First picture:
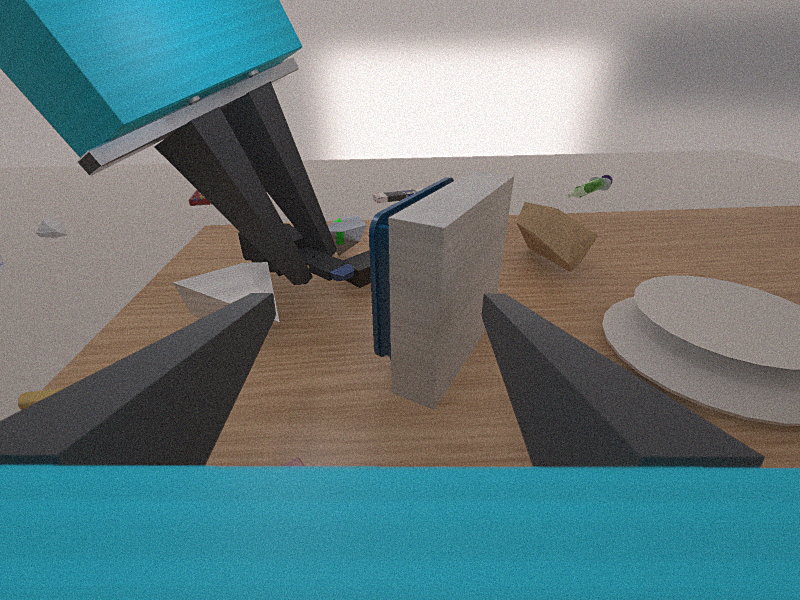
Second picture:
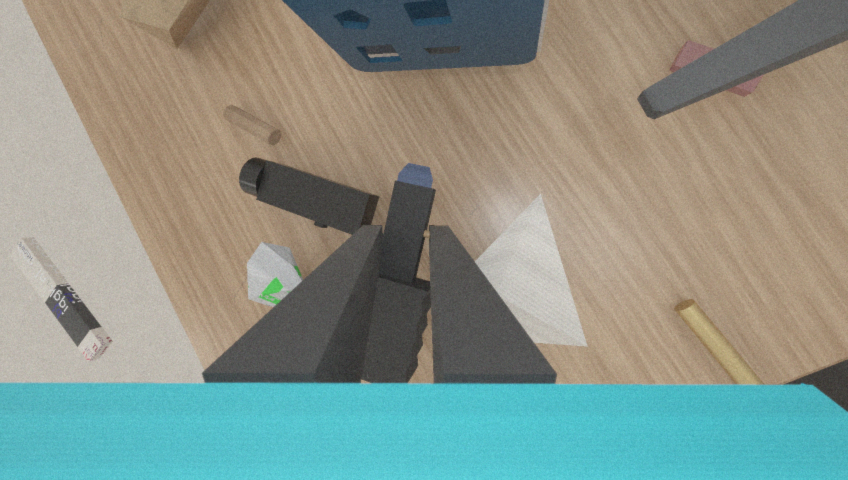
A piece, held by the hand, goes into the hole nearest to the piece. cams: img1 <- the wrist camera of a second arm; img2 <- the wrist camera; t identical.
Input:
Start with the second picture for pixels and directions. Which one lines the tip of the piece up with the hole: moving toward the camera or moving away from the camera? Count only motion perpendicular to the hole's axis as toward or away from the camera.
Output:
Toward
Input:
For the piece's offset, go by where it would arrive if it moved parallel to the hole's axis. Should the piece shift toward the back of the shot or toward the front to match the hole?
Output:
Toward the front
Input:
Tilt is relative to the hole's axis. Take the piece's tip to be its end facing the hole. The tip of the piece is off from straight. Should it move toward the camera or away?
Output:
away
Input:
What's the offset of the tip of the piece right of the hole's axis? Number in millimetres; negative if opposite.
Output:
-5.9
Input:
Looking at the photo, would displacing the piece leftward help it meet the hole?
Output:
No
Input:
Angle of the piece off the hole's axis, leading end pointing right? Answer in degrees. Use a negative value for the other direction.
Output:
9.6
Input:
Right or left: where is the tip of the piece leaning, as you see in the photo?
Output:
right
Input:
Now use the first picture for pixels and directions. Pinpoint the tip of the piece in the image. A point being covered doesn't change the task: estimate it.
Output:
(348, 275)
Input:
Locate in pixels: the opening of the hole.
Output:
(410, 296)
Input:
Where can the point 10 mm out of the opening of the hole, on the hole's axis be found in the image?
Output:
(391, 291)
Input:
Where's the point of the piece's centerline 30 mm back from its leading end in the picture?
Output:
(310, 259)
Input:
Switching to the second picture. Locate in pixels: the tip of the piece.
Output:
(419, 165)
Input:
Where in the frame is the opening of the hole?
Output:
(443, 50)
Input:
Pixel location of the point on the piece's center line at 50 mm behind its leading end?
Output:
(390, 299)
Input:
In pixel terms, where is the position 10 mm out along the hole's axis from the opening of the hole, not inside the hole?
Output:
(441, 80)
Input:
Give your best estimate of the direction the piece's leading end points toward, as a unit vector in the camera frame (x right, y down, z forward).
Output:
[0.22, -0.97, -0.08]
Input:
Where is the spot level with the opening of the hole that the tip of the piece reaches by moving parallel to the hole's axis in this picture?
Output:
(425, 54)
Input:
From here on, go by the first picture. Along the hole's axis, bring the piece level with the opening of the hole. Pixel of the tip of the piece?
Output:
(417, 294)
